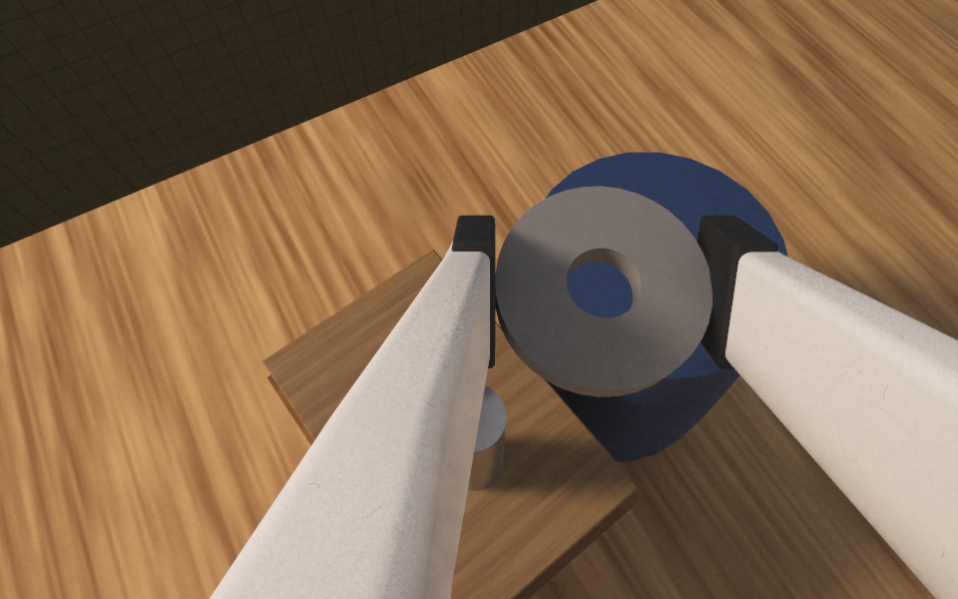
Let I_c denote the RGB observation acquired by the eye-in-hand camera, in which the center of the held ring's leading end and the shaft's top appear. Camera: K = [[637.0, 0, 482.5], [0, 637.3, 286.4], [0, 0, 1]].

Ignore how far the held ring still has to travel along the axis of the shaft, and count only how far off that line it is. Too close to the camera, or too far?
Too far.
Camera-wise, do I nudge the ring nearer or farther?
nearer
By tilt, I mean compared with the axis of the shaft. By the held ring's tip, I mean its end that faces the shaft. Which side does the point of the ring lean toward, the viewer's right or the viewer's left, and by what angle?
The viewer's left, 3°
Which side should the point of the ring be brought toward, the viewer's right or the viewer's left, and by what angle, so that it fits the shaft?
The viewer's right, 3°
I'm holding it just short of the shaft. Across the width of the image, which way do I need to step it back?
To the left.
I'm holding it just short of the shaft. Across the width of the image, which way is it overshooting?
To the right.
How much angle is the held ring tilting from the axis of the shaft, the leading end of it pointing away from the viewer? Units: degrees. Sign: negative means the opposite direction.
7
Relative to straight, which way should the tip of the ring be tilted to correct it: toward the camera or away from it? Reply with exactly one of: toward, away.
toward
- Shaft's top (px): (471, 416)
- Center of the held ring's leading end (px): (597, 294)
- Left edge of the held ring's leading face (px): (496, 275)
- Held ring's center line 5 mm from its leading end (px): (602, 285)
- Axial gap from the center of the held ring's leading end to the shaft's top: 6.3 mm
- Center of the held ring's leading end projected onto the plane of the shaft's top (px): (592, 308)
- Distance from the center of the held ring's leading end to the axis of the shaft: 32.3 mm
